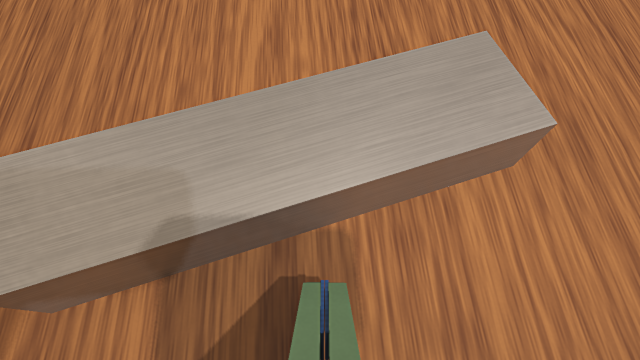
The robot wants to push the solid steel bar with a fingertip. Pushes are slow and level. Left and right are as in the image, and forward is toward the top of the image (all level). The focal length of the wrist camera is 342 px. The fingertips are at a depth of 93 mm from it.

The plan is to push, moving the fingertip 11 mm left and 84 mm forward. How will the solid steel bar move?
It slides, and turns counterclockwise by about 40° (seen from above).
